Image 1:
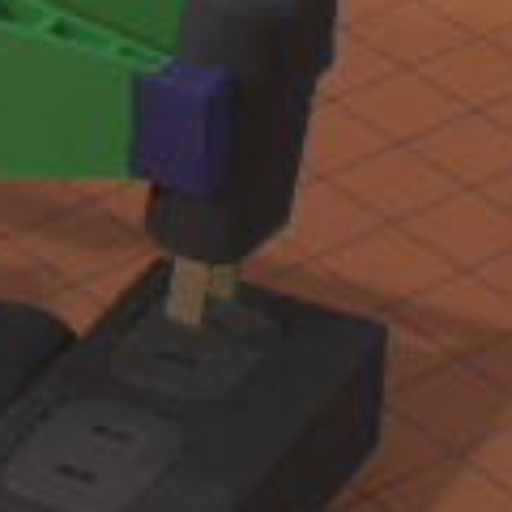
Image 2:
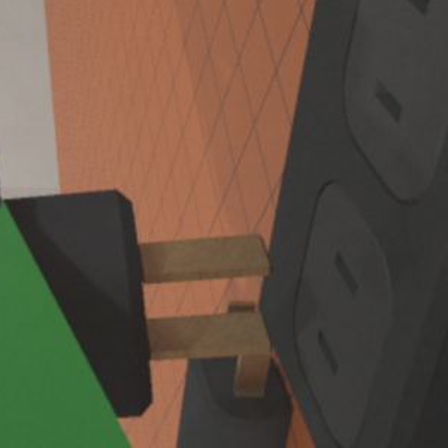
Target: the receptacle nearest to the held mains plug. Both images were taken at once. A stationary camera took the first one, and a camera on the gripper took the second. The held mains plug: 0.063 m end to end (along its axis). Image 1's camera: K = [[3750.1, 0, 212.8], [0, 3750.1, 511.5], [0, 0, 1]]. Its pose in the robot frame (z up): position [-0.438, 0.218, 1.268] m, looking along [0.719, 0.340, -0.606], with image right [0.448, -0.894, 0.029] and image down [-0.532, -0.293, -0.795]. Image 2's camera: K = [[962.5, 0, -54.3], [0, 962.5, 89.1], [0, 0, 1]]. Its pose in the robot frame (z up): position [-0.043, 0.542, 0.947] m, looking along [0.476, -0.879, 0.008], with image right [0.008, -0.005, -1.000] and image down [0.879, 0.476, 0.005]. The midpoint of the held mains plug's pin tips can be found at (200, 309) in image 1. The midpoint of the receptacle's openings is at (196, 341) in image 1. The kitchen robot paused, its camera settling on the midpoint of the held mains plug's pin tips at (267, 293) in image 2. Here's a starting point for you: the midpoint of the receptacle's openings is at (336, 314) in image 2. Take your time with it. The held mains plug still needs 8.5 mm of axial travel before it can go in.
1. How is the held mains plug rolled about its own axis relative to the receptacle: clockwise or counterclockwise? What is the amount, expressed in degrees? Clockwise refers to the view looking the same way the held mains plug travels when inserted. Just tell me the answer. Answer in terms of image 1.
0°
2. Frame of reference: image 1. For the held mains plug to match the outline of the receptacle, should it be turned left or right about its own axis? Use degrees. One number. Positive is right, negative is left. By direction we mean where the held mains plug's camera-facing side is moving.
0
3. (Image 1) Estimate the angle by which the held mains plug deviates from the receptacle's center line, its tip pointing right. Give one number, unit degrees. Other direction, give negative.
-8
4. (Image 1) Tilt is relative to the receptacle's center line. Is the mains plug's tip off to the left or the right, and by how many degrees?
The left, 8°
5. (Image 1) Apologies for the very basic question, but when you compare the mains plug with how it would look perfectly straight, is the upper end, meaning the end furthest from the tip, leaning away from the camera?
Yes
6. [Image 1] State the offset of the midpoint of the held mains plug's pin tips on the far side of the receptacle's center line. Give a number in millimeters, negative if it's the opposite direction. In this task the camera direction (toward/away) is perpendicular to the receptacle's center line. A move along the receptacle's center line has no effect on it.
-2.5
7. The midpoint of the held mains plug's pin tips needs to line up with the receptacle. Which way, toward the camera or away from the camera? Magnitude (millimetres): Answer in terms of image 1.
Away, 2.5 mm
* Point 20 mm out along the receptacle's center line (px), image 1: (199, 244)
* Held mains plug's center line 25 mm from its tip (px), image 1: (224, 178)
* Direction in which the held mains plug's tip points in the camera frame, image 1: [-0.17, 0.84, 0.51]
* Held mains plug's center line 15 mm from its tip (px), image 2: (147, 302)
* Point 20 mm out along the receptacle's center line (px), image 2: (177, 314)
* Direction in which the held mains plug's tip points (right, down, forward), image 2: [0.98, -0.11, -0.15]
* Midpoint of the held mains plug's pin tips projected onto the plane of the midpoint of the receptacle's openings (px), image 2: (335, 293)
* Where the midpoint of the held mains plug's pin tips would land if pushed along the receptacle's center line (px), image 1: (198, 349)
